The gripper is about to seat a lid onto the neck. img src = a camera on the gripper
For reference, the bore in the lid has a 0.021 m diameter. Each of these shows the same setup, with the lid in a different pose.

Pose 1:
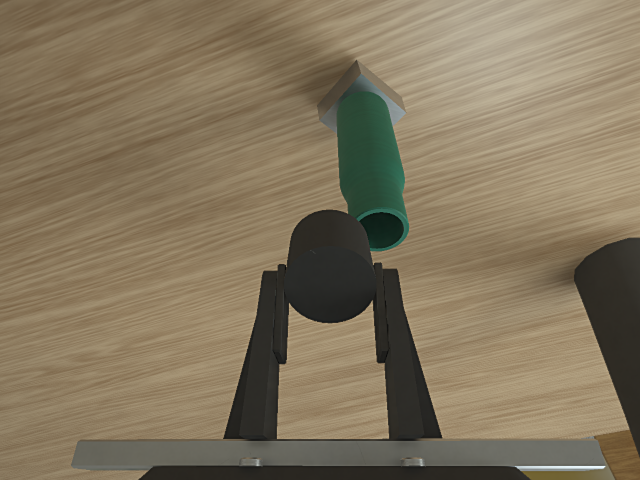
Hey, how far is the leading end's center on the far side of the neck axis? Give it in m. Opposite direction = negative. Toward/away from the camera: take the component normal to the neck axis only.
-0.003
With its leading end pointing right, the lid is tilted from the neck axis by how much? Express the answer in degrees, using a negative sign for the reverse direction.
-1.6
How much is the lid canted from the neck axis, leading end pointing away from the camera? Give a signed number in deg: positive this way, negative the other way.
15.4
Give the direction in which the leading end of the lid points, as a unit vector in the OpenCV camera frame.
[0.01, -0.47, 0.89]
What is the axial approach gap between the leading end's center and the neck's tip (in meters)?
0.008

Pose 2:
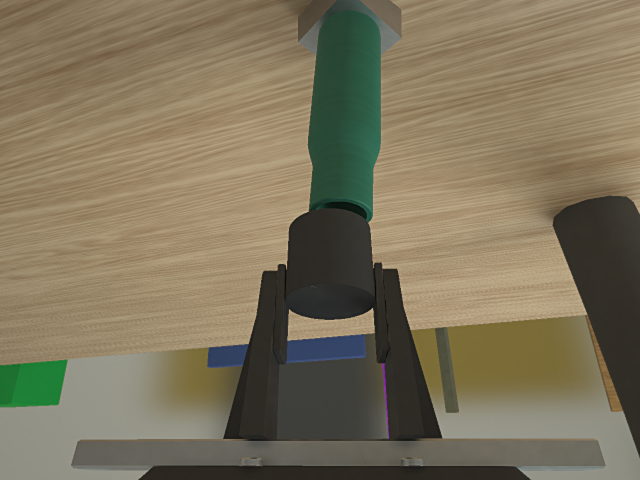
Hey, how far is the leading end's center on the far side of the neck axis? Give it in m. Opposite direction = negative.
0.000
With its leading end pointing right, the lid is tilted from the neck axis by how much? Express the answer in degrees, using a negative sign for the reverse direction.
-3.6
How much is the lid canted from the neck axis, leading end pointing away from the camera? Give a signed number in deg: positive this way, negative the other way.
4.7
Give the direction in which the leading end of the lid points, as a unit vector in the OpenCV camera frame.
[0.00, -0.85, 0.53]
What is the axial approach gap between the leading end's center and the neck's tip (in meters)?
0.006

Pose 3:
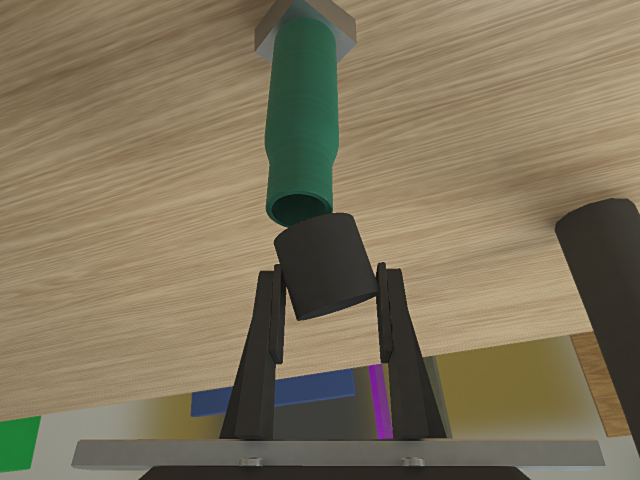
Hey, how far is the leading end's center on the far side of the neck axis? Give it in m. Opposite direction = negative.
0.002
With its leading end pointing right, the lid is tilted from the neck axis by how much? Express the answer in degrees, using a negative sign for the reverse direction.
-18.6
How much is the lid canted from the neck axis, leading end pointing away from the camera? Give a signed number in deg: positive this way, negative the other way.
-15.9
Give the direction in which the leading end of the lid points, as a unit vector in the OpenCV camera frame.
[-0.31, -0.92, 0.26]
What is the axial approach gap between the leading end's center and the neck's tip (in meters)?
0.005

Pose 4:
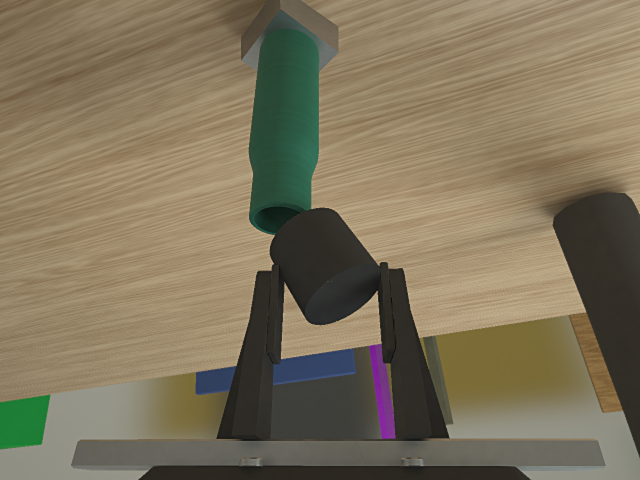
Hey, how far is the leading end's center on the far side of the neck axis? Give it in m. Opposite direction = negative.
-0.004
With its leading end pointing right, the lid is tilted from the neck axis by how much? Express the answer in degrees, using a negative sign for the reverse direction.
-27.2
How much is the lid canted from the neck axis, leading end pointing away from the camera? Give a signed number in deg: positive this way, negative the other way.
13.0
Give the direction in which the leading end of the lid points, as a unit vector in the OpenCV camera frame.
[-0.47, -0.67, 0.57]
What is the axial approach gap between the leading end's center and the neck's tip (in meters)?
0.008

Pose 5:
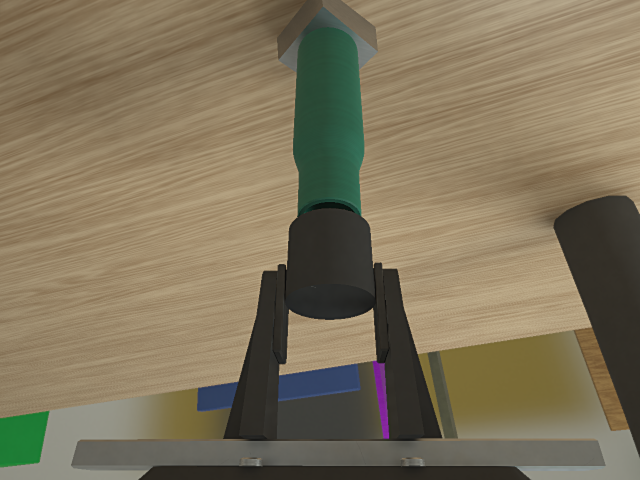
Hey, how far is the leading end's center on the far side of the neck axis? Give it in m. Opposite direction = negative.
0.000
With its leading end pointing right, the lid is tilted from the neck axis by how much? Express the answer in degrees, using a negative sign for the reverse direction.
0.0
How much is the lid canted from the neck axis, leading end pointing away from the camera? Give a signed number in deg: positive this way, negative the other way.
0.0
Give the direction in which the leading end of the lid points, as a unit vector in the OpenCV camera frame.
[0.00, -0.85, 0.53]
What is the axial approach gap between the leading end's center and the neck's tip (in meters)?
0.005

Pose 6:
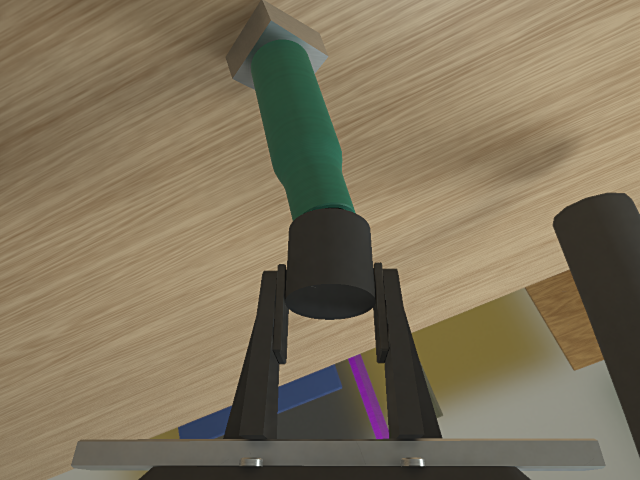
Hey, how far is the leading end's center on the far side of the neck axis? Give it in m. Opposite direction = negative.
-0.003
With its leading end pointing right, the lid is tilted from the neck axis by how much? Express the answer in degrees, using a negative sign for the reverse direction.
13.1
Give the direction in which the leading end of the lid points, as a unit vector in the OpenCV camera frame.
[0.00, -0.85, 0.53]
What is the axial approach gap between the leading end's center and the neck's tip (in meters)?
0.005

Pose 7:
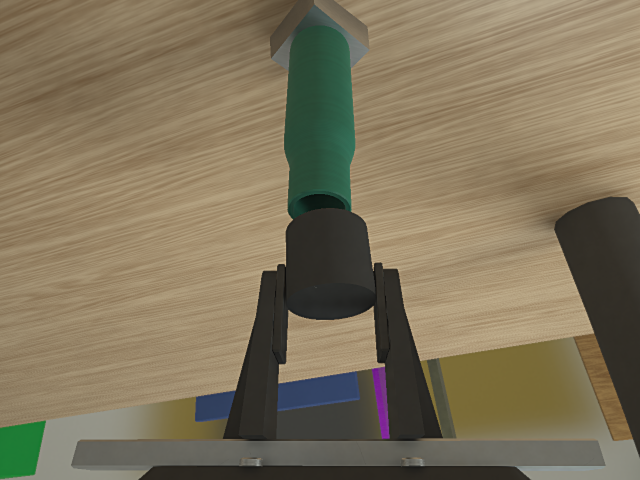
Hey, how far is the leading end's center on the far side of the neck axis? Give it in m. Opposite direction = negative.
0.002
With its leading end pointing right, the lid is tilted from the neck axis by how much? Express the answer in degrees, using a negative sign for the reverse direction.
-3.1
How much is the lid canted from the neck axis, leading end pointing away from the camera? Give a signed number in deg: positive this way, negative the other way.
-0.8
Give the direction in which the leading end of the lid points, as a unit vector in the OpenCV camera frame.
[-0.05, -0.84, 0.53]
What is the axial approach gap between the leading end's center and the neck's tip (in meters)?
0.007

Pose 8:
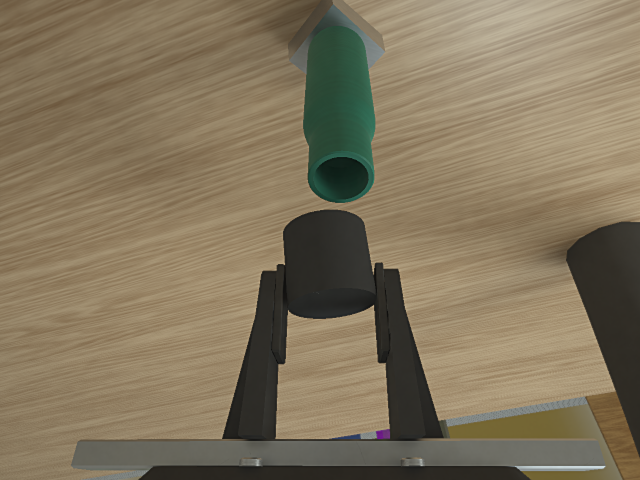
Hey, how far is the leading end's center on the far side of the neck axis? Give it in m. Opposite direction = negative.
0.012
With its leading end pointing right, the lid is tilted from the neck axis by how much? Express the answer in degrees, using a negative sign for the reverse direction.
-5.8
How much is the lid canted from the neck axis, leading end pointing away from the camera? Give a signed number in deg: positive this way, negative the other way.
-14.4
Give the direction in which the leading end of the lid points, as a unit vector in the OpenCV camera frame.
[-0.10, -0.88, 0.46]
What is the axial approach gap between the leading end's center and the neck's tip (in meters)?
0.010
